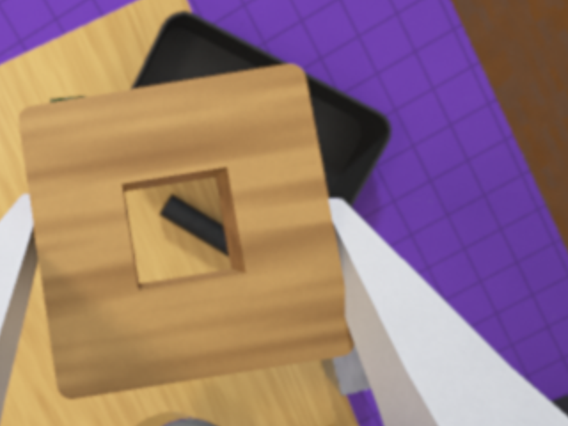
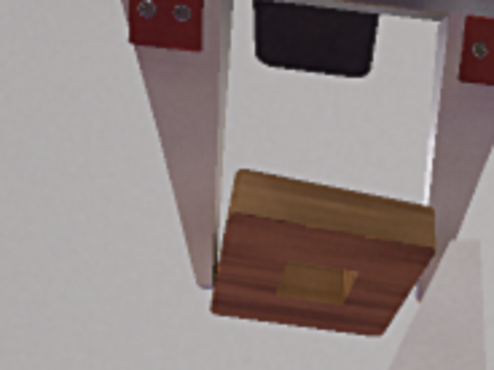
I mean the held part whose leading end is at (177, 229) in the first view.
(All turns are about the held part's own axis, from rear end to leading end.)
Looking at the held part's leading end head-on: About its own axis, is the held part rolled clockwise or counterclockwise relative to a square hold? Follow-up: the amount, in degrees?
10° clockwise
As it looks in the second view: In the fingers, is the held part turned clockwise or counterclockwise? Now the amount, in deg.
10° clockwise
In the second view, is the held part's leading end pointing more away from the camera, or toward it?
Toward
